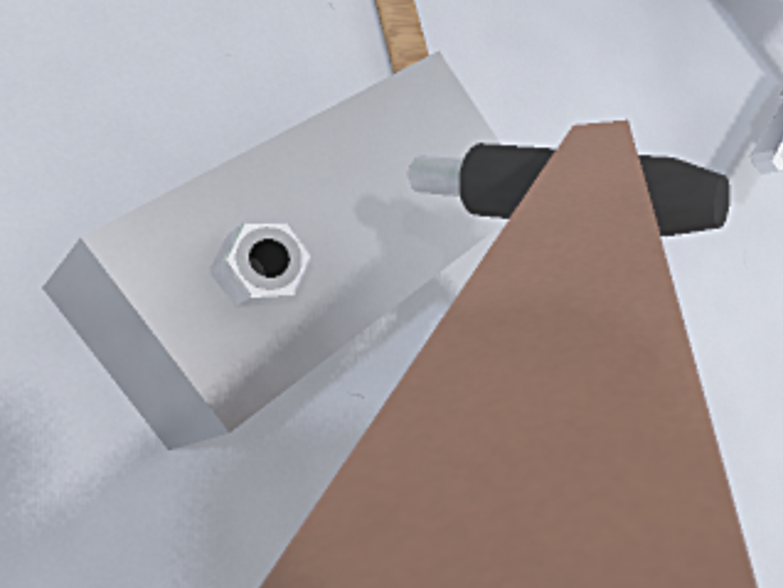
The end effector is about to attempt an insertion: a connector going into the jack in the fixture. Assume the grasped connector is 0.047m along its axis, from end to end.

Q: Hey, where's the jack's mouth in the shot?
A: [269, 258]
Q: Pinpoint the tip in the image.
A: [416, 173]
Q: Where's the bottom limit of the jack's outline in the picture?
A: [266, 277]
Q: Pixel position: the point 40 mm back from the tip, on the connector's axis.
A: [670, 197]
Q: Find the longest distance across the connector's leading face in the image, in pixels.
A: 26 px
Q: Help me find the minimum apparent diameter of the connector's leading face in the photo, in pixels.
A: 16 px
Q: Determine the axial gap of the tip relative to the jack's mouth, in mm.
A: 17.3 mm
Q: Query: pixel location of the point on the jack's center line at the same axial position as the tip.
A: [314, 227]
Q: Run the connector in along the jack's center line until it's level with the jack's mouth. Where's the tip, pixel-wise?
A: [366, 205]
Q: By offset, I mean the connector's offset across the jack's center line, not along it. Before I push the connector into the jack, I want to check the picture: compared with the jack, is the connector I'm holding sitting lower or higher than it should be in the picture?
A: higher
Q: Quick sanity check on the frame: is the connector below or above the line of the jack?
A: Above
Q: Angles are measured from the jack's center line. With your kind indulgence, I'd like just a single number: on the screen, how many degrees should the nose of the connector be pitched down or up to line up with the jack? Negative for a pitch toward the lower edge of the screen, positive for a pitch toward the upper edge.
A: -13°
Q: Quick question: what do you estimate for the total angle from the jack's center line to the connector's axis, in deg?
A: 33°
